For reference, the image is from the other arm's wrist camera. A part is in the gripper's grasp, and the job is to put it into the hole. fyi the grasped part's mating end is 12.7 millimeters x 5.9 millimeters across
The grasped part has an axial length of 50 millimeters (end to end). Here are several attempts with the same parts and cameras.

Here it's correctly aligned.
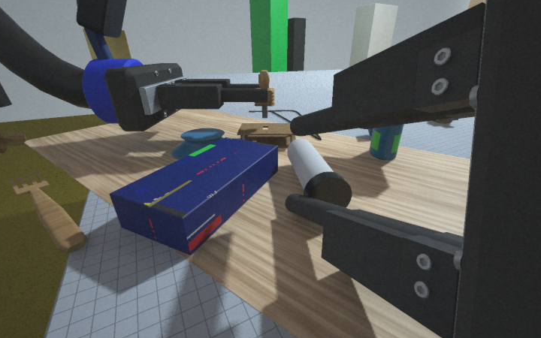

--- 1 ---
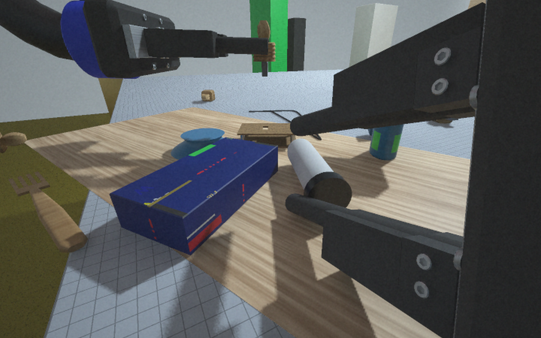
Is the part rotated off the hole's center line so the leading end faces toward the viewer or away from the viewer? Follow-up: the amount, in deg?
3° away
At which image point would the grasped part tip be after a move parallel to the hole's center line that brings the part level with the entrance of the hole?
(266, 128)
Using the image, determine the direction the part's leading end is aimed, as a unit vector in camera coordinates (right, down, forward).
[0.00, 0.87, 0.50]
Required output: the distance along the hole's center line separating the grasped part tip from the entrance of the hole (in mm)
58.1

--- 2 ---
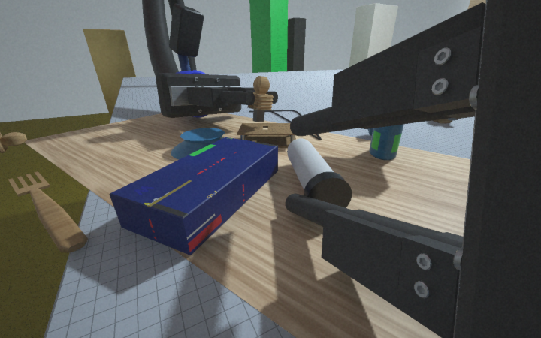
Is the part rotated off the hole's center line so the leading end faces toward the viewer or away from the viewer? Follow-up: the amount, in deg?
4° toward
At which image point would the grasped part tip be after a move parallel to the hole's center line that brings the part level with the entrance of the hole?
(258, 127)
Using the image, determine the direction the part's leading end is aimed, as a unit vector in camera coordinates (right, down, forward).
[-0.12, 0.92, 0.37]
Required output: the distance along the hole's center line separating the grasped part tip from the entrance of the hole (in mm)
7.1

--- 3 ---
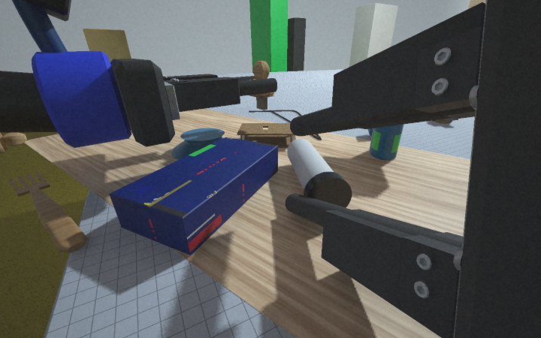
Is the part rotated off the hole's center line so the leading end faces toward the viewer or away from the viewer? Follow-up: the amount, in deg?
0°
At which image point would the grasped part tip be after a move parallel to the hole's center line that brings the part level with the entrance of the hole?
(262, 127)
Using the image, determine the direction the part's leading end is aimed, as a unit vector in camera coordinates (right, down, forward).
[-0.01, 0.89, 0.45]
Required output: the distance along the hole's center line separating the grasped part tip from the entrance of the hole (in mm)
22.1

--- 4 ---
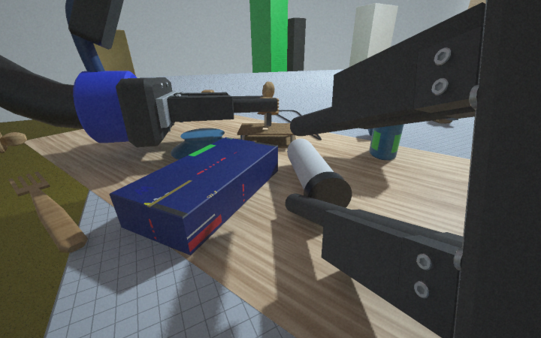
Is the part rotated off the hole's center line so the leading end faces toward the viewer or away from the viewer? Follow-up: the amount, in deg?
21° toward
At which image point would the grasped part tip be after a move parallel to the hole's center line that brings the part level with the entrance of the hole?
(267, 128)
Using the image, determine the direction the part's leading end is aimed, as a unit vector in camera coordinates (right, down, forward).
[-0.03, 0.99, 0.10]
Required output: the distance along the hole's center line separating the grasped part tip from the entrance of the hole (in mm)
2.5

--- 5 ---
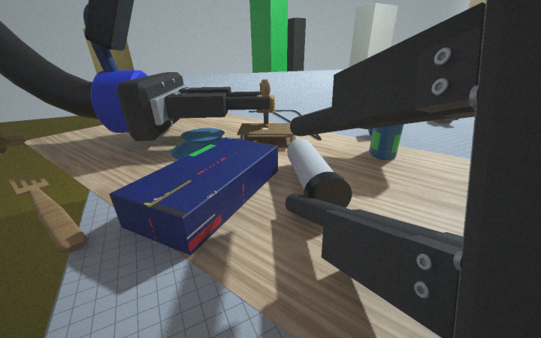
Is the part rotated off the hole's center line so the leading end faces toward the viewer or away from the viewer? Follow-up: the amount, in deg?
0°
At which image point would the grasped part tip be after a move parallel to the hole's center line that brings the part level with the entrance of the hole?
(266, 124)
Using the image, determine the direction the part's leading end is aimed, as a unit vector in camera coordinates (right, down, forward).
[0.01, 0.89, 0.45]
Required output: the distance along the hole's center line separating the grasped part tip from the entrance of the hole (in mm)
2.7
